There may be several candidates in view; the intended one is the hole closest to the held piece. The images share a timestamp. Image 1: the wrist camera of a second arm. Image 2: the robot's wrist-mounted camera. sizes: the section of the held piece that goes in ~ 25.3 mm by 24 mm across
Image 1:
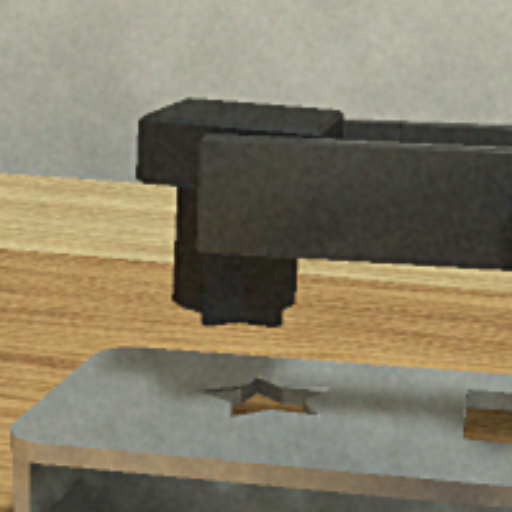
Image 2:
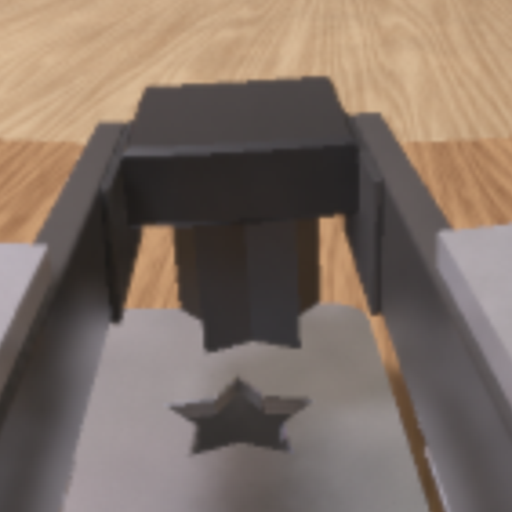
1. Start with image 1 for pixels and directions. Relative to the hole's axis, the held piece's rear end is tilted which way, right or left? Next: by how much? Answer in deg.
Right, 2°
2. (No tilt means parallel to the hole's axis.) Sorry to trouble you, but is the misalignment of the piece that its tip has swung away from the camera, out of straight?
Yes
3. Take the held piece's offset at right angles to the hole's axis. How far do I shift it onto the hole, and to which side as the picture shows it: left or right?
6.3 mm to the right
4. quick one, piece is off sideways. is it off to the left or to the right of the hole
to the left
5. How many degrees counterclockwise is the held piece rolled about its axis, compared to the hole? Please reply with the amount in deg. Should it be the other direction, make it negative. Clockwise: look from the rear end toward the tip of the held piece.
0
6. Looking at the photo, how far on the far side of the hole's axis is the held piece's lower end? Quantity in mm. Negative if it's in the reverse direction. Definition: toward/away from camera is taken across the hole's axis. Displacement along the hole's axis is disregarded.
+3.9
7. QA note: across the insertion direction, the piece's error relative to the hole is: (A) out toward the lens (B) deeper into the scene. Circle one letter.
B
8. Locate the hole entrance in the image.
(265, 396)
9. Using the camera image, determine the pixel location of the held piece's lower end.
(235, 314)
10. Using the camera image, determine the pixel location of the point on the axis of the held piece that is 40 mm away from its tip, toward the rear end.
(247, 115)
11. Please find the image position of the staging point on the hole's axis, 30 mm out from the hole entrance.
(268, 248)
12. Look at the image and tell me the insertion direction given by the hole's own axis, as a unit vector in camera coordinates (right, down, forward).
[-0.02, 0.99, 0.14]
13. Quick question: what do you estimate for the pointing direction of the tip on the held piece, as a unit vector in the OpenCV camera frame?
[-0.06, 0.98, 0.18]
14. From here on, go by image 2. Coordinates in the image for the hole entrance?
(239, 416)
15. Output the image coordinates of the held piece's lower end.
(251, 323)
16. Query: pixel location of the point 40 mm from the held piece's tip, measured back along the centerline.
(237, 112)
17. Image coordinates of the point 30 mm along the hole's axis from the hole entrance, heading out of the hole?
(233, 269)
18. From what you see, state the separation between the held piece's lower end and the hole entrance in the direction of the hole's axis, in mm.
15.7 mm
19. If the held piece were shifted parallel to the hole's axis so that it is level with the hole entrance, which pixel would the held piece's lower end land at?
(253, 394)
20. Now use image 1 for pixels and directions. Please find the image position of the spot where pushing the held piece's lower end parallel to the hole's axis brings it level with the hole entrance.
(234, 389)
